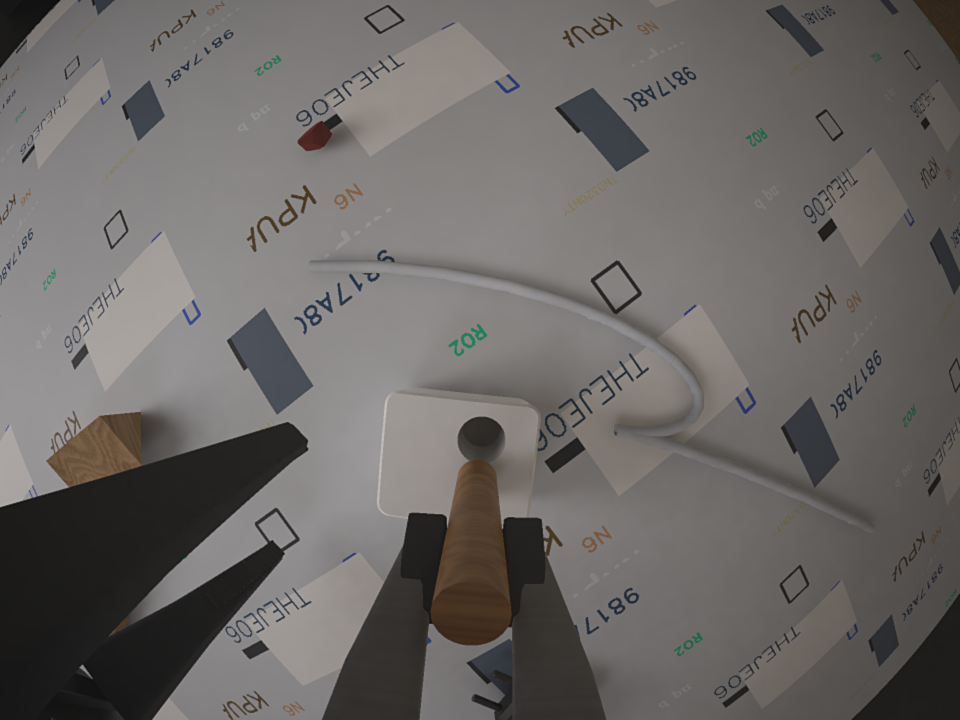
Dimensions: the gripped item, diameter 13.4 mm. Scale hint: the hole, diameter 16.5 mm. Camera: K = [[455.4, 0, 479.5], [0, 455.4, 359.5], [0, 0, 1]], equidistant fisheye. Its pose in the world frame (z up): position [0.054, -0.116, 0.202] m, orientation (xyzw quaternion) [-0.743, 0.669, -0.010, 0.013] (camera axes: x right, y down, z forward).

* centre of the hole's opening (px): (481, 440)
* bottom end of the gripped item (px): (477, 478)
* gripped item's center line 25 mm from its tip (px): (475, 502)
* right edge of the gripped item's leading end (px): (496, 478)
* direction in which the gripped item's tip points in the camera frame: [0.01, -0.02, 1.00]
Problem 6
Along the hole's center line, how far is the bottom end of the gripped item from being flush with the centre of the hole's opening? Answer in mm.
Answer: Can't tell exactly when looking along the axis: probably 0 to 6 mm. A side view would settle it.
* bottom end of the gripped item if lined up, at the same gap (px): (481, 441)
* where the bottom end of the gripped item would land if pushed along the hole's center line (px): (477, 477)
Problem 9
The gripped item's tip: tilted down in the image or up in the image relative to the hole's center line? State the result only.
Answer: up
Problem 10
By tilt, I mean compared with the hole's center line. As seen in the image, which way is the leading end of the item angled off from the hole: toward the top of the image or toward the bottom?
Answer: top
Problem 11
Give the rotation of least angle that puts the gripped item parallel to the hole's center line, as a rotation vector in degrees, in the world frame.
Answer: [0, 3, 0]
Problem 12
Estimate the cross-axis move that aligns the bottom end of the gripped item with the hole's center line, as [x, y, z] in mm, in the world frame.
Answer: [13.0, -0.2, 0.0]
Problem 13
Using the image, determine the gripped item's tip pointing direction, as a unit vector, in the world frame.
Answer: [0.05, 0.00, -1.00]
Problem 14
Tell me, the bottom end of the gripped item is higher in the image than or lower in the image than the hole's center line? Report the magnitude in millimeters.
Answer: 12.9 mm lower
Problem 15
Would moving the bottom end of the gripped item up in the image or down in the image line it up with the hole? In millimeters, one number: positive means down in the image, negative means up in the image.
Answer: -12.9
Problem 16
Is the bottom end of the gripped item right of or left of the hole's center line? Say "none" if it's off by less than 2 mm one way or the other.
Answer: none
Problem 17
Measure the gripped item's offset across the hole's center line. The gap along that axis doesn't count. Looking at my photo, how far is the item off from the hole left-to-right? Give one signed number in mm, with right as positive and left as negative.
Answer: -1.5 mm
